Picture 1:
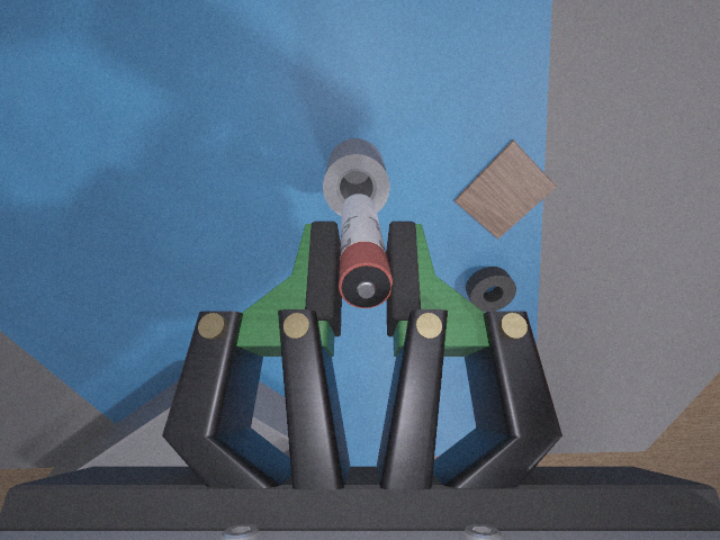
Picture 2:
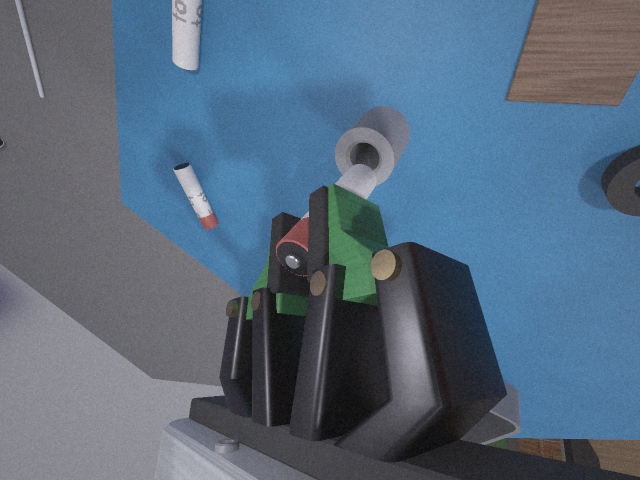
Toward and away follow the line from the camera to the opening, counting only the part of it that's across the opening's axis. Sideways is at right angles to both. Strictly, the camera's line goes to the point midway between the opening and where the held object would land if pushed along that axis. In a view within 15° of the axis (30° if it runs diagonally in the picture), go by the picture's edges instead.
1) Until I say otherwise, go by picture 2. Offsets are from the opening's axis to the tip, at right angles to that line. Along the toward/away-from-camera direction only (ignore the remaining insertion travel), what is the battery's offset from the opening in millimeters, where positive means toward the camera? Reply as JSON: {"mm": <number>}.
{"mm": -0.7}

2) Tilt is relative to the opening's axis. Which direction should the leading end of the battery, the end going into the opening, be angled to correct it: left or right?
left

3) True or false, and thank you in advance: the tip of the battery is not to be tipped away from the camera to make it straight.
True

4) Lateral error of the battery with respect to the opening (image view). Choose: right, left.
Right

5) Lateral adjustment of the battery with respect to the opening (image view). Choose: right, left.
Left

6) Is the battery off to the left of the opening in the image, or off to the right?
It's off to the right.
